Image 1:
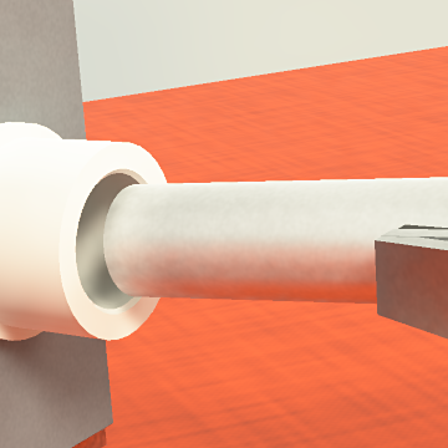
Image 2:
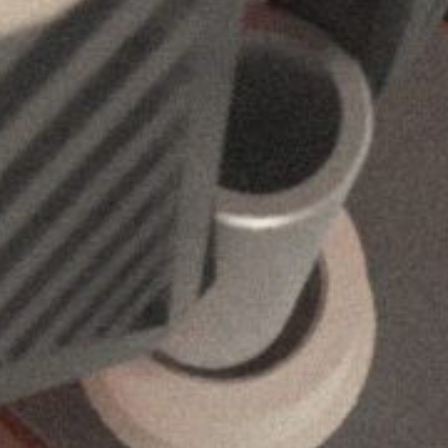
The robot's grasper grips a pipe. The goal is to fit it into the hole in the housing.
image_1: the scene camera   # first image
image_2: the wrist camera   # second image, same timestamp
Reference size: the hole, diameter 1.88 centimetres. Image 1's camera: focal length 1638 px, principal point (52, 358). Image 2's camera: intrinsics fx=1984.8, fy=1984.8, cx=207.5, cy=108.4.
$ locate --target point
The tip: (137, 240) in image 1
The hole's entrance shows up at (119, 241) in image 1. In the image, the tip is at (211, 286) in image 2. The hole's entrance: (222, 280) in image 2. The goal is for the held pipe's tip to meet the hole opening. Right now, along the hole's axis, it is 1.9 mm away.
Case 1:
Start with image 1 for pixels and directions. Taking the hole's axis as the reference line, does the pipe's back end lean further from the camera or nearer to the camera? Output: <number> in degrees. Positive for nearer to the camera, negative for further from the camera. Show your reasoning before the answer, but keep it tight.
Tip at (137, 240)
30 mm back along its center line: (330, 241)
If it were straight, that would be at (331, 259)
The difference has a component of 2.8 px nearer to the camera
At about 3.77 px/mm, that's 2.8 / 3.77 = 0.7 mm
Its back end leans asin(0.7 / 30) = 1° that way, so its tip points further from the camera
Final answer: +1
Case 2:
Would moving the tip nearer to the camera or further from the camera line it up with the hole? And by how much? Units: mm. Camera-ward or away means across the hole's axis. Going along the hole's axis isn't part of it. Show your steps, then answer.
Image 1: tip at (137, 240), hole at (119, 241)
Image 2: tip at (211, 286), hole at (222, 280)
Let g be the gap along the axis, d the offset away from image 1's camera, and s the offset downward in image 1
s ≈ -0.4 mm
In image 1 it looks 2.4 mm out along the axis: 0.82 g + 0.58 d = 2.4
In image 2 it looks -1.1 mm across the axis (right is positive): -0.86 d - 0.51 s = -1.1
Solving: g = 1.9 mm, d = 1.5 mm
Final answer: 1.5 mm nearer
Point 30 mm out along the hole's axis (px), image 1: (312, 260)
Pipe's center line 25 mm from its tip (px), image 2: (227, 225)
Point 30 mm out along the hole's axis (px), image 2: (222, 186)
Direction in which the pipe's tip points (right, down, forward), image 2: [-0.05, 0.29, 0.96]
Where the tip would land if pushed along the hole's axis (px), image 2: (211, 291)
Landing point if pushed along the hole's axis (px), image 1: (125, 239)
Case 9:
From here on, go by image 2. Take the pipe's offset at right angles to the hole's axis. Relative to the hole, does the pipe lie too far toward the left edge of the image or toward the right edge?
It lies too far toward the left edge.
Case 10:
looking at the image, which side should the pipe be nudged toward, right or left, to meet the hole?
right
